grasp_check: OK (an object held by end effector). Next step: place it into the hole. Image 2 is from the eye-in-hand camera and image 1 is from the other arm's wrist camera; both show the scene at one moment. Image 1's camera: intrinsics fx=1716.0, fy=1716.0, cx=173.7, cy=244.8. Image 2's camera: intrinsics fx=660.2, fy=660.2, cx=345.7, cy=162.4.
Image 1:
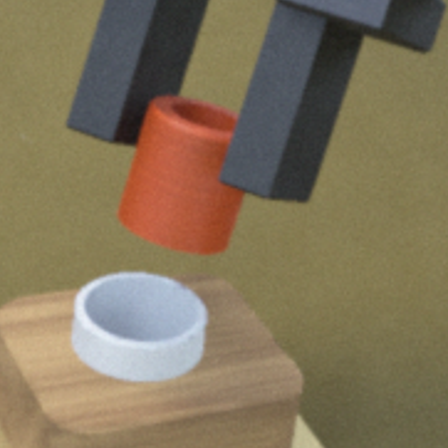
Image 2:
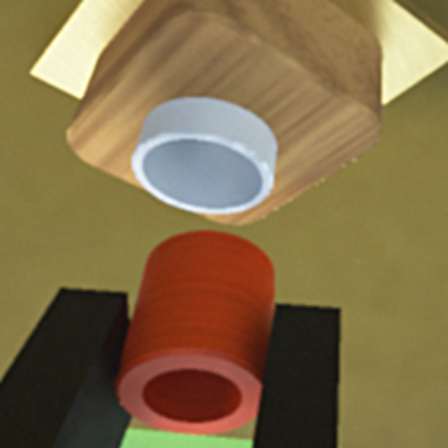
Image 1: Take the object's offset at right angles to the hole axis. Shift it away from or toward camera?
Away
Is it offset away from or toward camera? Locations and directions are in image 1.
Toward
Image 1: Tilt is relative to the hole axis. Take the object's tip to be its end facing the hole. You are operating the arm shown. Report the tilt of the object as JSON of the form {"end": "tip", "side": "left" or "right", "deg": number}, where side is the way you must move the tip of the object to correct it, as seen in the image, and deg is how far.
{"end": "tip", "side": "right", "deg": 10}
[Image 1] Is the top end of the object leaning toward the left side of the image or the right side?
Right side
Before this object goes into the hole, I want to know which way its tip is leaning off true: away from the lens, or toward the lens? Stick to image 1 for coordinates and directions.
Toward the lens
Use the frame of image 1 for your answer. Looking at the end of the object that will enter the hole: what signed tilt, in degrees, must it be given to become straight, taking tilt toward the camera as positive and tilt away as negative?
-11°
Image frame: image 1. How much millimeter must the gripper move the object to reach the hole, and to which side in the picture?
4 mm to the left
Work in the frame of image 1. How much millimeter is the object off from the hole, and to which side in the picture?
4 mm to the right
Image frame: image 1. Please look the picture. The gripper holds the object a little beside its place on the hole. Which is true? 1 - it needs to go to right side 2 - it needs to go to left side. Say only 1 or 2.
2
